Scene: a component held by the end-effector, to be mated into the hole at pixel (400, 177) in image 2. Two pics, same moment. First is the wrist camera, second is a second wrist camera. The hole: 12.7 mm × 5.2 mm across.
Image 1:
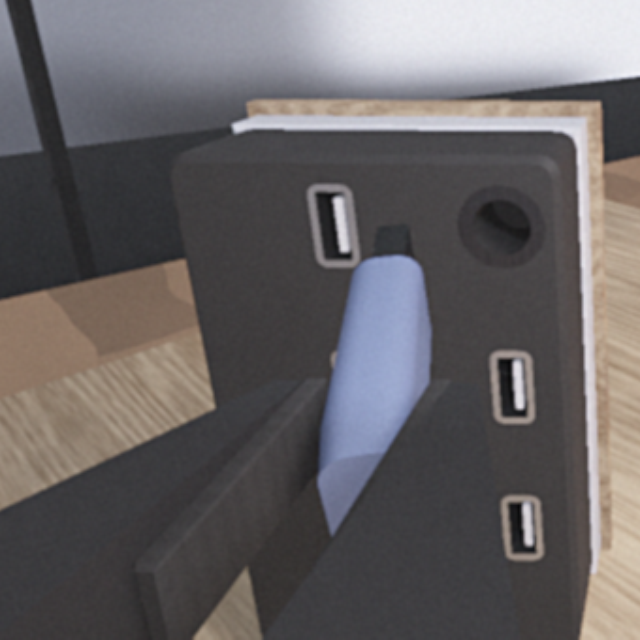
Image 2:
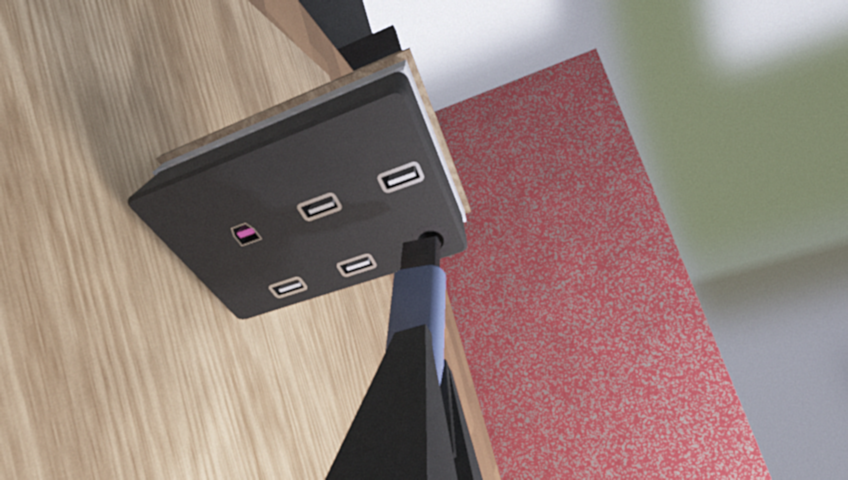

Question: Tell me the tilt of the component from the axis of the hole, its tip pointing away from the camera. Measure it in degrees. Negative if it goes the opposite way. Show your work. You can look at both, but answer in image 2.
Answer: Tip at (421, 242)
20 mm back along its center line: (417, 297)
If it were straight, that would be at (422, 283)
The difference has a component of 16.1 px farther from the camera
At about 2.5 px/mm, that's 16.1 / 2.5 = 6.4 mm
Its back end leans asin(6.4 / 20) = 19° that way, so its tip points closer to the camera
Final answer: -19
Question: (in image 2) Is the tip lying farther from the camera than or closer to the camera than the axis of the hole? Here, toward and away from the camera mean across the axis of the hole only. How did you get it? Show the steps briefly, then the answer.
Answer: Image 2: tip at (421, 242), hole at (400, 177)
Image 1: tip at (398, 258), hole at (334, 226)
Let g be the gap along the axis, d the offset away from image 2's camera, and s the offset to the right in image 2
s ≈ 7.4 mm
In image 2 it looks 20.7 mm out along the axis: 0.45 g + 0.89 d - 0.05 s = 20.7
In image 1 it looks -3.8 mm out along the axis: 0.53 g - 0.44 d - 0.73 s = -3.8
Solving: g = 16.0 mm, d = 15.6 mm
Final answer: Farther
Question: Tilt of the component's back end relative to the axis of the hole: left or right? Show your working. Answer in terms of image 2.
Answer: Tip at (421, 242)
20 mm back along its center line: (417, 297)
If it were straight, that would be at (422, 283)
The difference has a component of 4.0 px left
At about 3.38 px/mm, that's 4.0 / 3.38 = 1.2 mm
Its back end leans asin(1.2 / 20) = 3° that way, so its tip points right
Final answer: Left
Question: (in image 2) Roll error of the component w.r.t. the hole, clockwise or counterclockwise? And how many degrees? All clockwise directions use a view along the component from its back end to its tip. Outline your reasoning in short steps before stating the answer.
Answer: Across its tip, its midline runs from (405, 245) to (438, 239)
Matched to the hole, that would run from (405, 245) to (438, 239)
So it's rolled about 0°
Final answer: 0 degrees
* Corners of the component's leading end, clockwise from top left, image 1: (376, 225), (409, 222), (419, 289), (388, 293)
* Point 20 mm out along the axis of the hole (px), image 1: (272, 272)
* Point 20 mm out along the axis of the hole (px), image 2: (398, 208)
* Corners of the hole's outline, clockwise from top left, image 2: (380, 177), (415, 164), (420, 177), (386, 190)
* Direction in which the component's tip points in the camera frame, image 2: [0.05, -0.81, 0.58]
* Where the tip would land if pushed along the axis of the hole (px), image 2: (421, 216)
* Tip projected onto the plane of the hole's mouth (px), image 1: (433, 223)
